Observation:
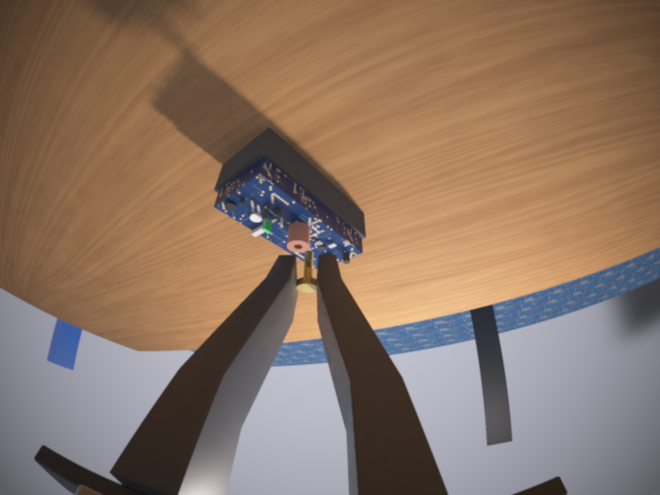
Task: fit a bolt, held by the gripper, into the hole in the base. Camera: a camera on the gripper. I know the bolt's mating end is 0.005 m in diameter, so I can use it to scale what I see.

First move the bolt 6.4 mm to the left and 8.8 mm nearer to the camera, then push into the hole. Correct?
Not yet. That move goes the wrong way. Move the bolt 6.4 mm to the left and 8.8 mm further from the camera. Then push it straight in.

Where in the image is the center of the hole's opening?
x=298, y=246

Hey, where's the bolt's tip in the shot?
x=309, y=252

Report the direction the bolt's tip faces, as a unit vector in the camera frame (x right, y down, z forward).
[0.00, -0.85, 0.52]

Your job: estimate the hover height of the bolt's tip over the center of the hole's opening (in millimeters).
9.0 mm

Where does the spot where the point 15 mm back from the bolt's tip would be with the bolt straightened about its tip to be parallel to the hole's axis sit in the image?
x=307, y=276

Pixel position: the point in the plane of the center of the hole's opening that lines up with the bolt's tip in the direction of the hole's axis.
x=309, y=239
